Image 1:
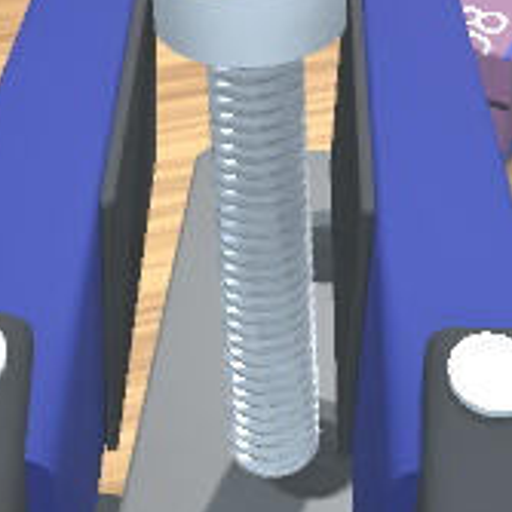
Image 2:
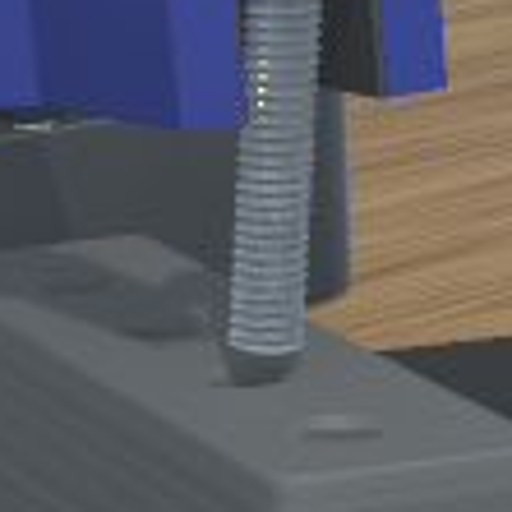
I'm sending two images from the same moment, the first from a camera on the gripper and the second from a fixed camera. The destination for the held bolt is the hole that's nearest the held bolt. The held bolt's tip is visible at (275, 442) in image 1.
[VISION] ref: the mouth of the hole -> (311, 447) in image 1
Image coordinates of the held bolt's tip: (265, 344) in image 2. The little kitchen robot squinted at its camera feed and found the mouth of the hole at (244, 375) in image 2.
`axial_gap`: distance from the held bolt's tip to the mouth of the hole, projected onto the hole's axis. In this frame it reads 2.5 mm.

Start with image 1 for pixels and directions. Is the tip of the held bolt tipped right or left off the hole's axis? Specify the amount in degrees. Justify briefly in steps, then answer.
Tip at (275, 442)
30 mm back along its center line: (259, 154)
If it were straight, that would be at (278, 175)
The difference has a component of 19.4 px left
At about 12.51 px/mm, that's 19.4 / 12.51 = 1.6 mm
Its top leans asin(1.6 / 30) = 3° that way, so its tip points right
=> 3° right

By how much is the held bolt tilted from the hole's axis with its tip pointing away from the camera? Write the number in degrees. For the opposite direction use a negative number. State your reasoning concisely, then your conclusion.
Tip at (275, 442)
30 mm back along its center line: (259, 154)
If it were straight, that would be at (278, 175)
The difference has a component of 22.0 px farther from the camera
At about 8.53 px/mm, that's 22.0 / 8.53 = 2.6 mm
Its top leans asin(2.6 / 30) = 5° that way, so its tip points closer to the camera
=> -5

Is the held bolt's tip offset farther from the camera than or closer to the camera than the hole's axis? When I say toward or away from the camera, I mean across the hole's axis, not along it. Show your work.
Image 1: tip at (275, 442), hole at (311, 447)
Image 2: tip at (265, 344), hole at (244, 375)
Let g be the gap along the axis, d the offset away from image 1's camera, and s the offset to the right in image 1
s ≈ -3.2 mm
In image 1 it looks 0.3 mm out along the axis: 0.63 g + 0.78 d + 0.01 s = 0.3
In image 2 it looks 3.1 mm out along the axis: 0.97 g - 0.21 d - 0.1 s = 3.1
Solving: g = 2.5 mm, d = -1.6 mm
=> Closer
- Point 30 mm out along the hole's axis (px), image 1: (318, 186)
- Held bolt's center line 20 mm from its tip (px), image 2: (275, 156)
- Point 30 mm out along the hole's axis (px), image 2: (234, 87)
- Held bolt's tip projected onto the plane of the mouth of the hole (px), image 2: (266, 367)
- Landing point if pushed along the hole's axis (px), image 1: (274, 462)
